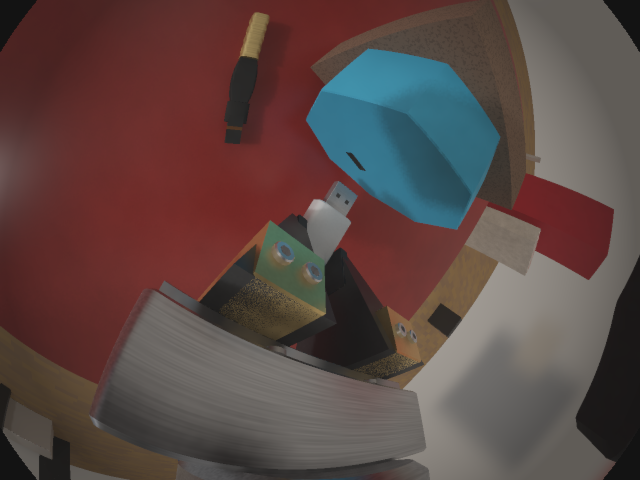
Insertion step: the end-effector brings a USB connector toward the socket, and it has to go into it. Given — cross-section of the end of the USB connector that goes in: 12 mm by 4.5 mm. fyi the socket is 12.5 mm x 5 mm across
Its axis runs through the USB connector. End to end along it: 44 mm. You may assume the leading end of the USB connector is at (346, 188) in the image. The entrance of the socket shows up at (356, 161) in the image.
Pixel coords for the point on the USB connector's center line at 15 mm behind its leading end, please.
(329, 216)

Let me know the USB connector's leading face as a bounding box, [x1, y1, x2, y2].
[334, 180, 358, 196]

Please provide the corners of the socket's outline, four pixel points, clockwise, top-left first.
(345, 151), (352, 152), (366, 171), (359, 169)

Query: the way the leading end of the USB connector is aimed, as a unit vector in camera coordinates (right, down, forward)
[0.52, -0.85, 0.05]

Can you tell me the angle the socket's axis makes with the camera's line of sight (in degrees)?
69

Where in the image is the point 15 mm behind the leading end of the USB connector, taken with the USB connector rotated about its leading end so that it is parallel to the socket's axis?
(326, 214)

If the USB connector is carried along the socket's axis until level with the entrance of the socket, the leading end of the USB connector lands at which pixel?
(362, 167)

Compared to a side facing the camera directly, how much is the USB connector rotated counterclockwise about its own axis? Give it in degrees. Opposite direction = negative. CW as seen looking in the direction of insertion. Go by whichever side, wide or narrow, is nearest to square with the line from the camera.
-25

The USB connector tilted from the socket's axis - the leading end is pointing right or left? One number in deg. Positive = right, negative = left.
-6

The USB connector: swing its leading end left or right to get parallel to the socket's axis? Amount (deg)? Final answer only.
6° right

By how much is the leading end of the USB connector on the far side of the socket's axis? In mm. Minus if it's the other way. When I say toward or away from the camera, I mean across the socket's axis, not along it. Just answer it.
0.9

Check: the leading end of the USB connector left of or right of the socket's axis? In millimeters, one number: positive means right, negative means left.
4.3

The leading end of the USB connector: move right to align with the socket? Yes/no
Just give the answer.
No

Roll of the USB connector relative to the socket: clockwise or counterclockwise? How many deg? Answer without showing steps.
13° counterclockwise
